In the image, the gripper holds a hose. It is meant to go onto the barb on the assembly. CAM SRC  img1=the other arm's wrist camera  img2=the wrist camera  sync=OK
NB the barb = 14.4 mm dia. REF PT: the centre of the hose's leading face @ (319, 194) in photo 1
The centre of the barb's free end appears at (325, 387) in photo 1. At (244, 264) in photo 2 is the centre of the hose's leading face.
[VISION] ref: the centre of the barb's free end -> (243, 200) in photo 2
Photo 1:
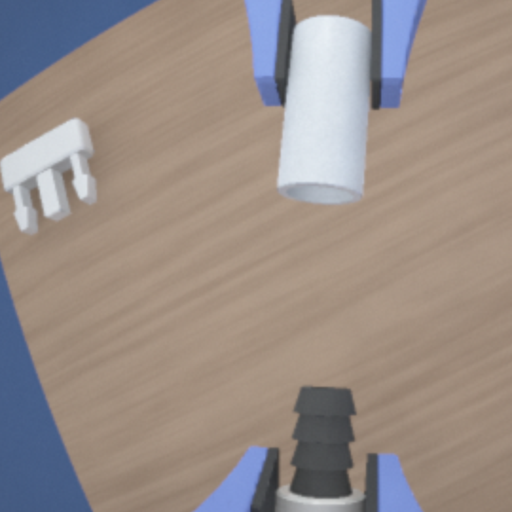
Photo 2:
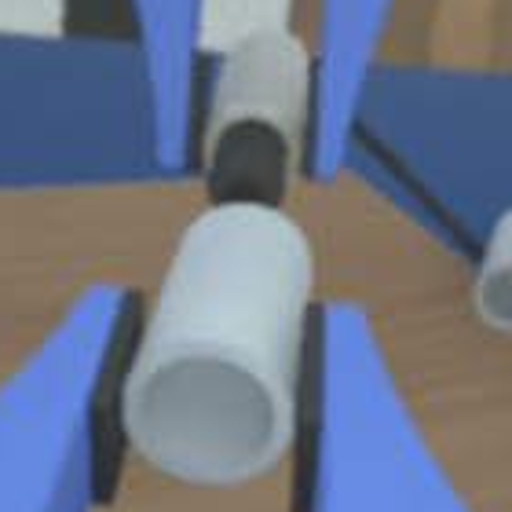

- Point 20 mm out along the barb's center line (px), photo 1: (330, 299)
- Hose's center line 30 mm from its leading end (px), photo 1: (330, 70)
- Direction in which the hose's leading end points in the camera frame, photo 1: [-0.08, 0.99, -0.07]
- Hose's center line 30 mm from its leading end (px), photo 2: (217, 371)
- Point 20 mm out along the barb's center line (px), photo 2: (234, 251)
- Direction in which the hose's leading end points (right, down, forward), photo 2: [0.10, -0.17, 0.98]
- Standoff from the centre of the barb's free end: 41.7 mm
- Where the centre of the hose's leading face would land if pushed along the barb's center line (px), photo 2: (261, 155)
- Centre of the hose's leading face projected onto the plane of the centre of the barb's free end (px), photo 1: (310, 388)
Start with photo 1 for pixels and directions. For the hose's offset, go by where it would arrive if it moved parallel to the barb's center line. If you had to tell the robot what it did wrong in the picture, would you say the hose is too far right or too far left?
I'd say it's too far left.
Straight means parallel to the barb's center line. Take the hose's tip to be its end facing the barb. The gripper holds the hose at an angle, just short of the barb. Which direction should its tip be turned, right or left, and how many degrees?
Right, 1.9 degrees
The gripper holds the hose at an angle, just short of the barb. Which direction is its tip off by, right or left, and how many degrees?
Left, 1.9 degrees
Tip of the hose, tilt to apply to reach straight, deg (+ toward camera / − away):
2.7°
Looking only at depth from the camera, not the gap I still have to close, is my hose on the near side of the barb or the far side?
It's on the near side.
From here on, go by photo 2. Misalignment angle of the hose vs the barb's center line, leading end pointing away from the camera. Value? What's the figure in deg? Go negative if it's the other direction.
2.3
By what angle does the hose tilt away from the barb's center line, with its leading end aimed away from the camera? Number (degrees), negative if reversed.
2.3
